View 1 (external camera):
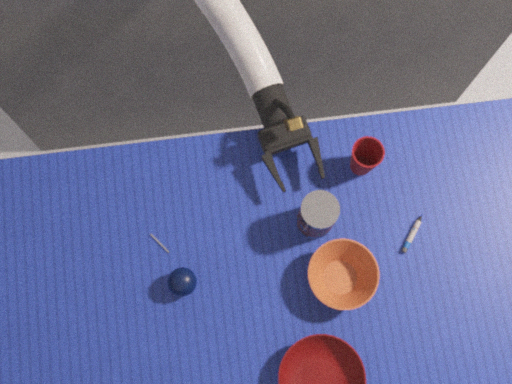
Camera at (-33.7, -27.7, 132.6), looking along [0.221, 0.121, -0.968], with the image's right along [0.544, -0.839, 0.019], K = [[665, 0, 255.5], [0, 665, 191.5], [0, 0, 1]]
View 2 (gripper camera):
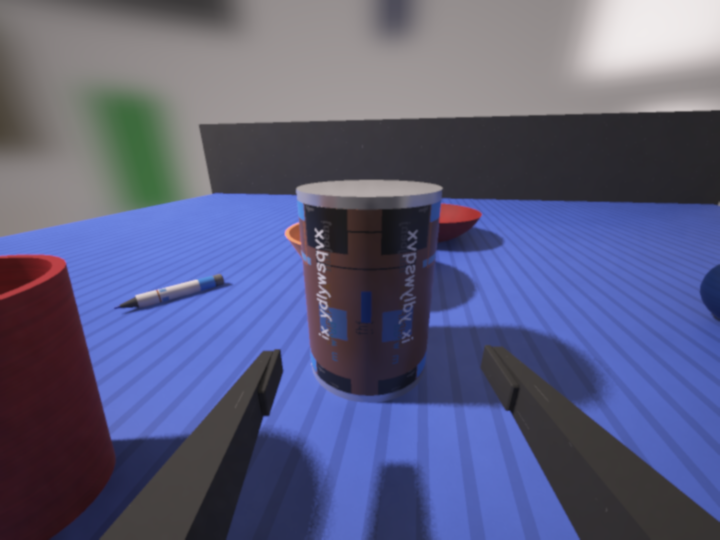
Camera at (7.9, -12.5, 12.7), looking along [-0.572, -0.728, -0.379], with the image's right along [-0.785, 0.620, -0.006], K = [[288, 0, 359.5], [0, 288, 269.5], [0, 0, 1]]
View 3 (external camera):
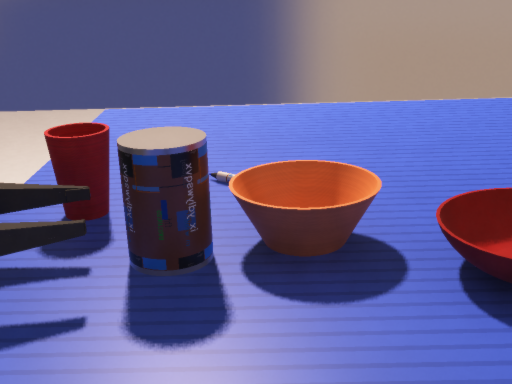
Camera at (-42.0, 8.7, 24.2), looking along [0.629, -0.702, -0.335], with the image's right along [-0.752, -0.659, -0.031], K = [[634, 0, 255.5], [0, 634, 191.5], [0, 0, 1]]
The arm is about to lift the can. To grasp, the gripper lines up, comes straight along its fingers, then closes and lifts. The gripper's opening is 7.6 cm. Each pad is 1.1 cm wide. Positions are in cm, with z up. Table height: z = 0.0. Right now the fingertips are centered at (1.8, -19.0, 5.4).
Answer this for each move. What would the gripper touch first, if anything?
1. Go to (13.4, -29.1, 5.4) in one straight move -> The cup
